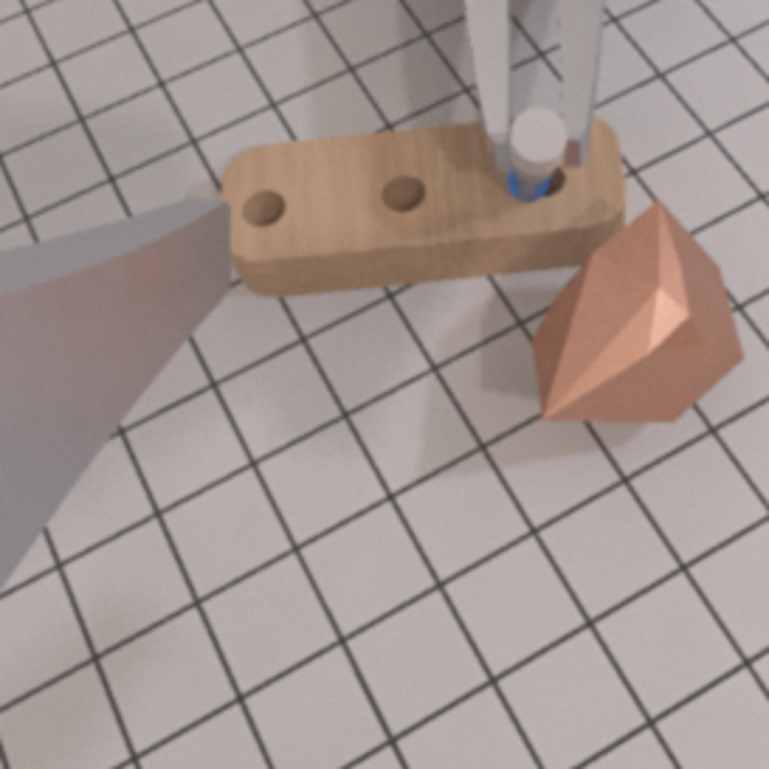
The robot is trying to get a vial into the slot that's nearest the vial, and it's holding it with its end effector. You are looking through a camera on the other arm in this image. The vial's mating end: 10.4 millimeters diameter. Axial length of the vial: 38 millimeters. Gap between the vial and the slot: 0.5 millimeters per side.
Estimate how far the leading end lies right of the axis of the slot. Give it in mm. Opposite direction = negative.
-4
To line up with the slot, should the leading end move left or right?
right
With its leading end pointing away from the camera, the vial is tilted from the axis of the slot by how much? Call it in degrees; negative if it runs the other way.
20
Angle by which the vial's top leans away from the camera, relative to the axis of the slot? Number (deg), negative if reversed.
-20
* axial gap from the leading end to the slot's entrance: 3 mm
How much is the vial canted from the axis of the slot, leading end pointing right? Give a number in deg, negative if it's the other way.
-5
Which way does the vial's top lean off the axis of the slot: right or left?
right
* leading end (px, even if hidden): (527, 183)
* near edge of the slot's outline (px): (544, 197)
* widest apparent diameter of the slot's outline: 44 px
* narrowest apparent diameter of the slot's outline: 36 px
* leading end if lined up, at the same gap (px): (543, 172)
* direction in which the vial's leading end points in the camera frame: [-0.06, 0.15, 0.99]
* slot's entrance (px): (543, 179)
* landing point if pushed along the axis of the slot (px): (528, 189)
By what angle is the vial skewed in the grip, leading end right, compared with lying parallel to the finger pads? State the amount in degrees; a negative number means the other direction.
-6
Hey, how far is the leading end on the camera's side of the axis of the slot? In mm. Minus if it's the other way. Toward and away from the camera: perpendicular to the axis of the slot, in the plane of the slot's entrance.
3
